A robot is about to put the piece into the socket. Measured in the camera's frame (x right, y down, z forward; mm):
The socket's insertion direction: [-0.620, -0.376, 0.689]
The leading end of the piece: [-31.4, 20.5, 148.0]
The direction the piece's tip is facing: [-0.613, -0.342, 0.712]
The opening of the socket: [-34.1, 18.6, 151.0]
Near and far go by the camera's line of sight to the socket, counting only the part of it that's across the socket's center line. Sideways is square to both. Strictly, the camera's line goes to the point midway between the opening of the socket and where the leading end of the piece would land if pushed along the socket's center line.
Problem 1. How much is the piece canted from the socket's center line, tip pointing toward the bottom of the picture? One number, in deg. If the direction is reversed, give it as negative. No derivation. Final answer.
1
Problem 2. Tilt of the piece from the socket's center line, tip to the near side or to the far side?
far side
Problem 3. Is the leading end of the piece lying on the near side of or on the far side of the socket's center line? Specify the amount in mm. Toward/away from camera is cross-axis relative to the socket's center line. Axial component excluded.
0.2 mm to the far side
